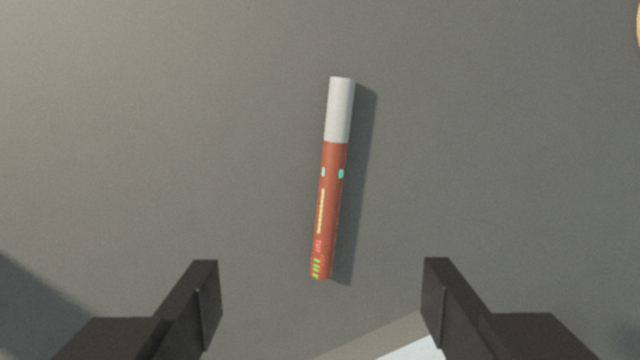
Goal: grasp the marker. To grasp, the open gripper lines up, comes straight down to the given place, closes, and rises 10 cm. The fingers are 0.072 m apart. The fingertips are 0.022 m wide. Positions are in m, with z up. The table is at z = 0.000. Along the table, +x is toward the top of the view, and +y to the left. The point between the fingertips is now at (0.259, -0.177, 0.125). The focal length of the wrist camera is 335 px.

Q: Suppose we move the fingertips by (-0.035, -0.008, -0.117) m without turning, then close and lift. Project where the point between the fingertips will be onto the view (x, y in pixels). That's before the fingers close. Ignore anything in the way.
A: (331, 238)

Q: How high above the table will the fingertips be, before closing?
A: 0.008 m

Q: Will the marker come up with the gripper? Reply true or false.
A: true

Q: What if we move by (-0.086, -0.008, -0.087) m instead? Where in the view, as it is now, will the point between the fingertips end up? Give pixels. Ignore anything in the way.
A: (331, 327)

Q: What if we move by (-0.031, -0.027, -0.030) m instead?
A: (377, 308)
